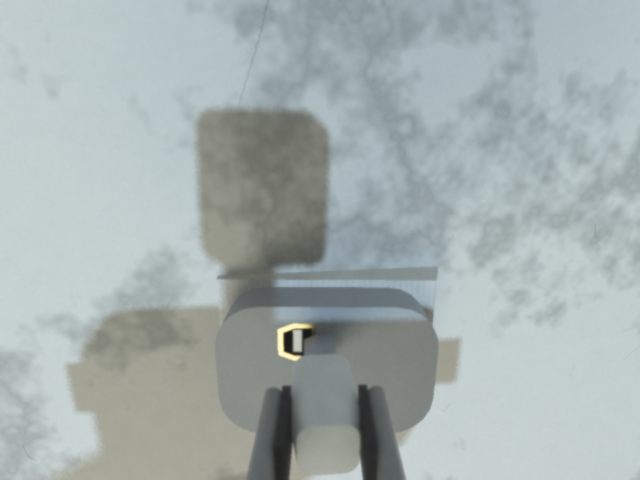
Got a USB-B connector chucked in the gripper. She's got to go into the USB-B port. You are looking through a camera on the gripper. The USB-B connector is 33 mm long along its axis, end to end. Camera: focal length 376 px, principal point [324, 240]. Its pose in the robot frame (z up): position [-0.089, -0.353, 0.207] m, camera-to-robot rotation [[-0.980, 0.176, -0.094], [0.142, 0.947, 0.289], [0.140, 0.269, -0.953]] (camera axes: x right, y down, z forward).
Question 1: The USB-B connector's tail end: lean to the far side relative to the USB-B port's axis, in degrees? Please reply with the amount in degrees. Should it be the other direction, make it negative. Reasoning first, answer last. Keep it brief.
Tip at [318, 348]
30 mm back along its center line: [327, 436]
If it were straight, that would be at [316, 440]
The difference has a component of 3.6 px to the near side
At about 4.59 px/mm, that's 3.6 / 4.59 = 0.8 mm
Its tail end leans asin(0.8 / 30) = 2° that way, so its tip points to the far side
=> -2
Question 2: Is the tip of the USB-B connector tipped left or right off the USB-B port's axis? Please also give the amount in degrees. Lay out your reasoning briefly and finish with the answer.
Tip at [318, 348]
30 mm back along its center line: [327, 436]
If it were straight, that would be at [316, 440]
The difference has a component of 9.9 px right
At about 5.58 px/mm, that's 9.9 / 5.58 = 1.8 mm
Its tail end leans asin(1.8 / 30) = 3° that way, so its tip points left
=> left, 3°
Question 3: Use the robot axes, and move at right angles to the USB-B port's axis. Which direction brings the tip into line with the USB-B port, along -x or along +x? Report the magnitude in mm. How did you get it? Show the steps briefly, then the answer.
Move right ≈ -5.5 mm, along [-0.97, 0.21, 0.13]
Move to the far side ≈ 0.0 mm, along [0.21, 0.98, -0.01]
x: -5.5 × -0.97 + 0.0 × 0.21 = 5.3 mm
=> +x, 5.3 mm
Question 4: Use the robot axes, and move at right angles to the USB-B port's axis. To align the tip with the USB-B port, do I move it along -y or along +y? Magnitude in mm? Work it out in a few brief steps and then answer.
Move right ≈ -5.5 mm, along [-0.97, 0.21, 0.13]
Move to the far side ≈ 0.0 mm, along [0.21, 0.98, -0.01]
y: -5.5 × 0.21 + 0.0 × 0.98 = -1.2 mm
=> -y, 1.2 mm
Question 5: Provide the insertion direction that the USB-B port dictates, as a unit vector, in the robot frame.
[-0.13, 0.02, -0.99]
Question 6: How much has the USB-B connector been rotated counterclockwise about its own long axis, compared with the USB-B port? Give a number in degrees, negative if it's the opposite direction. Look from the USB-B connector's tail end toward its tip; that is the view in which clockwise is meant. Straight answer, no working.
1
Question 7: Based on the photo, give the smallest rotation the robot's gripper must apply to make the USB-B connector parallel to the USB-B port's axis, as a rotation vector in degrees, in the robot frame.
[-1, 4, 0]
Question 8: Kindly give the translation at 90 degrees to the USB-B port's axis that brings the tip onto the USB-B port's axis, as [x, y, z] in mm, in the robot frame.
[5.4, -1.1, -0.7]
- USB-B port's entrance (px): [297, 342]
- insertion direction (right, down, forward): [-0.01, -0.27, 0.96]
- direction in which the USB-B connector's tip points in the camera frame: [-0.07, -0.25, 0.97]
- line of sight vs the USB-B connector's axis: 31°
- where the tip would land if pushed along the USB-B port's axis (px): [318, 343]
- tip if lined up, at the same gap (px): [296, 347]
